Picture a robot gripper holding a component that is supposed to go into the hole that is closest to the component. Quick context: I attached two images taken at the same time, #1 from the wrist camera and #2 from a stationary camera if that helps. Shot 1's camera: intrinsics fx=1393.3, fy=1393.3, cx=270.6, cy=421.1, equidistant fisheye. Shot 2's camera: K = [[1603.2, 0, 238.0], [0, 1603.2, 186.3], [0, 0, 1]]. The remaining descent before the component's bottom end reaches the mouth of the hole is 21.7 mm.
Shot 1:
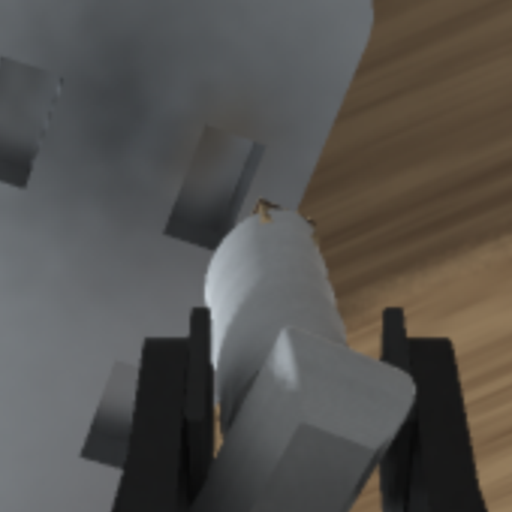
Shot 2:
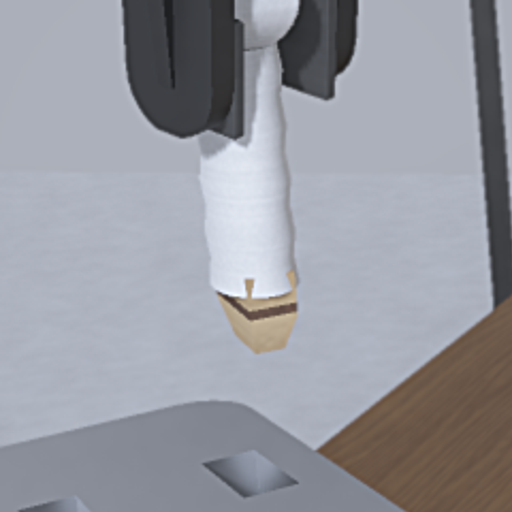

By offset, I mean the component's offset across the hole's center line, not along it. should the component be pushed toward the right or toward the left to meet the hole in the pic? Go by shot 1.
toward the left
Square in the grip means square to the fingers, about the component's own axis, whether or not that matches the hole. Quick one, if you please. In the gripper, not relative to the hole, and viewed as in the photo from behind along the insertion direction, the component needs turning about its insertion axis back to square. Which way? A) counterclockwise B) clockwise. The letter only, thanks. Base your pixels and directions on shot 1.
A
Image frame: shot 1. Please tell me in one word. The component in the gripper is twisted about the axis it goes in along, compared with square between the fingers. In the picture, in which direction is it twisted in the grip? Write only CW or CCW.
CW
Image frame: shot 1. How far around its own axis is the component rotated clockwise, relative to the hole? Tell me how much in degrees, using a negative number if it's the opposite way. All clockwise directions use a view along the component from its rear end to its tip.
4
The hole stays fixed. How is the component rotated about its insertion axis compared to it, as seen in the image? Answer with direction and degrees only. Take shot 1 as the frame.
clockwise 4 degrees
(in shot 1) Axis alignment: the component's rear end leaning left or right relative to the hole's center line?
Left
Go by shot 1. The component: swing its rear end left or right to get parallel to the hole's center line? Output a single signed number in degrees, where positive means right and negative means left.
2
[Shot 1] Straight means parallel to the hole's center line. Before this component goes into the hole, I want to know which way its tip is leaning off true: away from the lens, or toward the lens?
Toward the lens
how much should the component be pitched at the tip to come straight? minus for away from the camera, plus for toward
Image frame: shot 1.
-2°
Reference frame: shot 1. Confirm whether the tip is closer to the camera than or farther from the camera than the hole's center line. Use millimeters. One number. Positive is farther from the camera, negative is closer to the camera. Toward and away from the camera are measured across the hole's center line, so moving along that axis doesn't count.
2.3
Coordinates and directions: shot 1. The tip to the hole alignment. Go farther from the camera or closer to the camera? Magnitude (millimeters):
Closer, 2.3 mm
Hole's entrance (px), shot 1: (214, 190)
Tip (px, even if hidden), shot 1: (256, 244)
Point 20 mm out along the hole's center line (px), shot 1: (224, 232)
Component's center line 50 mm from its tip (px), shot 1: (291, 419)
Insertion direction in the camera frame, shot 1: [-0.11, -0.45, 0.89]
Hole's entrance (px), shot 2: (249, 473)
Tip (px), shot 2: (259, 342)
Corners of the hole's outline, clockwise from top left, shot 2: (201, 463), (254, 450), (300, 483), (243, 498)
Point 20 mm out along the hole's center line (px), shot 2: (236, 358)
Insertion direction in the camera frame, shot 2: [0.11, 0.97, 0.20]
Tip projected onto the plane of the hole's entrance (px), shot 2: (273, 466)
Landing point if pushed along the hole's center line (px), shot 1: (242, 197)
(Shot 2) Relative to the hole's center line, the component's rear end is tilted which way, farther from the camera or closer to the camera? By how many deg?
Closer, 3 deg
